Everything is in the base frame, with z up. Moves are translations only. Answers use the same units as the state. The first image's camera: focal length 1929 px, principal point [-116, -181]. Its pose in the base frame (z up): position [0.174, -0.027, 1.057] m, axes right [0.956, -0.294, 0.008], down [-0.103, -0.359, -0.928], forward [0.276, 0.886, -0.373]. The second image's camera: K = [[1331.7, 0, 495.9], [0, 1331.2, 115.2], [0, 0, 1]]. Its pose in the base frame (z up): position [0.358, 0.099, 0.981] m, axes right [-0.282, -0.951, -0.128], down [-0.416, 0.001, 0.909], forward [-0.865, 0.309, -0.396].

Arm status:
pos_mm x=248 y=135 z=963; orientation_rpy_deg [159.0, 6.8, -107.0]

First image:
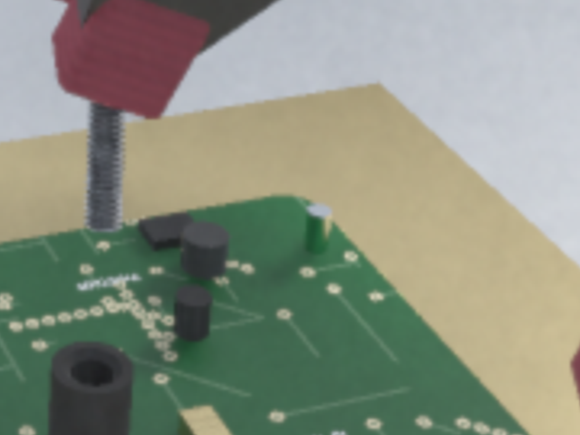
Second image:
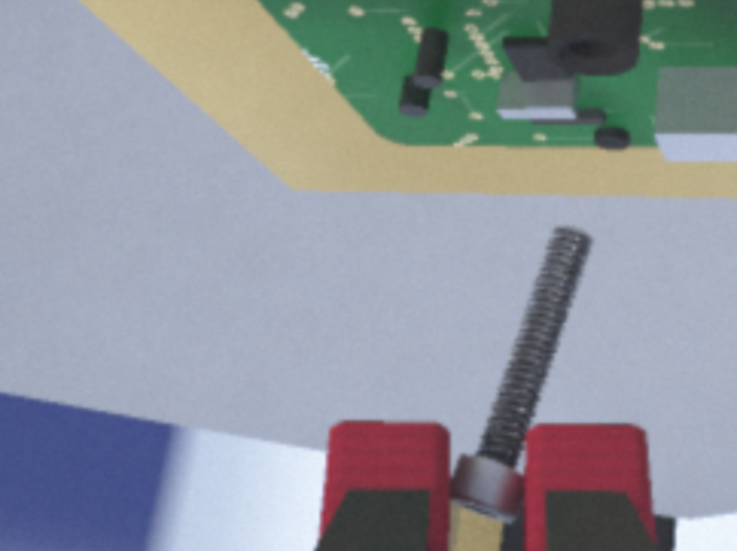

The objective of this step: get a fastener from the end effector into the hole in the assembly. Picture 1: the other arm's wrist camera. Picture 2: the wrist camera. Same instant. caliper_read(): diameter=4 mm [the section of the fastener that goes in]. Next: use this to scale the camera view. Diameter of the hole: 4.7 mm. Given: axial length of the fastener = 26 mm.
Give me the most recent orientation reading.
[159.0, 6.8, -107.0]
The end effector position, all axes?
x=248 y=135 z=963
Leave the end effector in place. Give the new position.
x=248 y=135 z=963
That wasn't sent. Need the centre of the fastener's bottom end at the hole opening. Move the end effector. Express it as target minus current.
x=0 y=0 z=-18
